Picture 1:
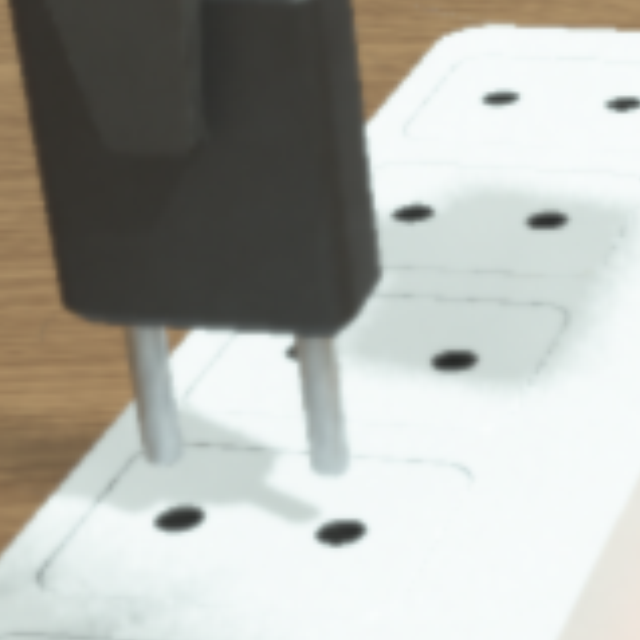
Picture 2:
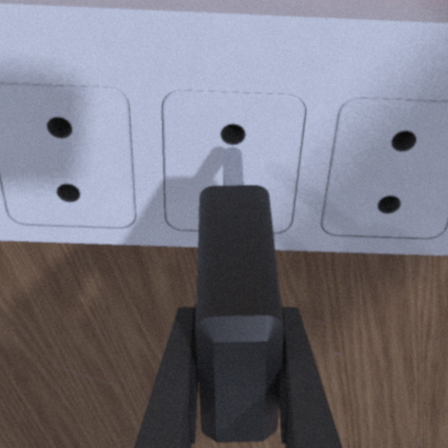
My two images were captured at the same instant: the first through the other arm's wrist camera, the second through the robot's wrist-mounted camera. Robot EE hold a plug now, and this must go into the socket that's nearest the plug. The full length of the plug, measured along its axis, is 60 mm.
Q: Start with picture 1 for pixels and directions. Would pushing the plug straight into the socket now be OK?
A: No. Twist the plug 2.7° clockwise, as seen from its rear end. Then guide it straight in.
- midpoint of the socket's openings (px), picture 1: [259, 525]
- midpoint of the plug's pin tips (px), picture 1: [247, 463]
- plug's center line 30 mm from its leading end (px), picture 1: [212, 216]
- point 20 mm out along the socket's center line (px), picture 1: [235, 365]
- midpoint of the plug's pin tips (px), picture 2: [232, 188]
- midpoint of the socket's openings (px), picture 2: [231, 167]
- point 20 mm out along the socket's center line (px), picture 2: [230, 219]
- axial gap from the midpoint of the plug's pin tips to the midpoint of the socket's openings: 8 mm
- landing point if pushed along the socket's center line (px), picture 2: [232, 168]
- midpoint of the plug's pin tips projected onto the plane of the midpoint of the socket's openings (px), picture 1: [257, 527]
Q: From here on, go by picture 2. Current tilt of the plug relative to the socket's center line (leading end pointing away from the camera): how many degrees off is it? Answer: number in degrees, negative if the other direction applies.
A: 1.2
